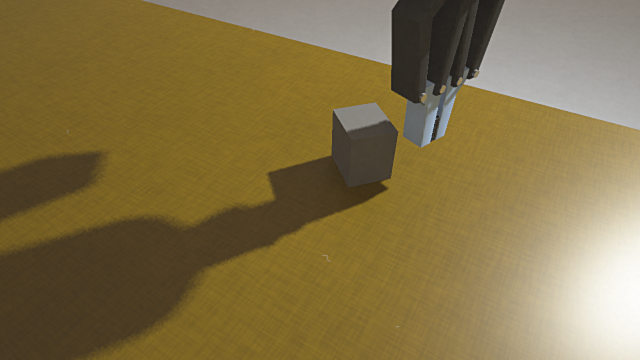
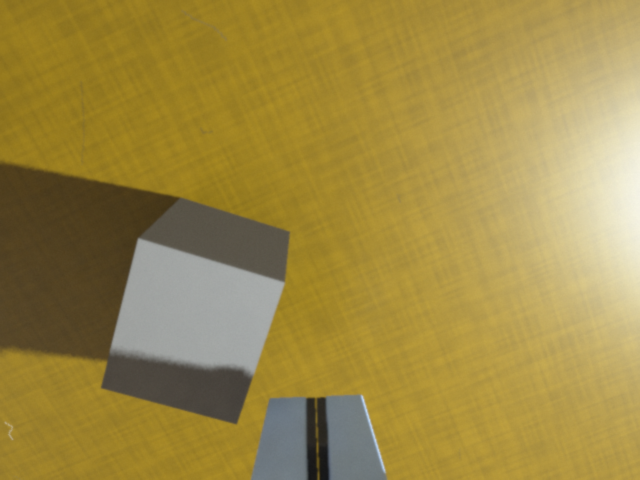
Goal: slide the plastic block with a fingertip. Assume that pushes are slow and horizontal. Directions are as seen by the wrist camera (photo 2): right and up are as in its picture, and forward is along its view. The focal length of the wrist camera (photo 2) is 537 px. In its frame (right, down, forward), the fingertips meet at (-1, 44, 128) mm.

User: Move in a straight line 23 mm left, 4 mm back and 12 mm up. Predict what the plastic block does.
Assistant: It slides, and turns clockwise by about 35° (seen from above).

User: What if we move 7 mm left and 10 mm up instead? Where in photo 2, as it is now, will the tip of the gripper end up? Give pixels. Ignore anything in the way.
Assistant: (286, 381)
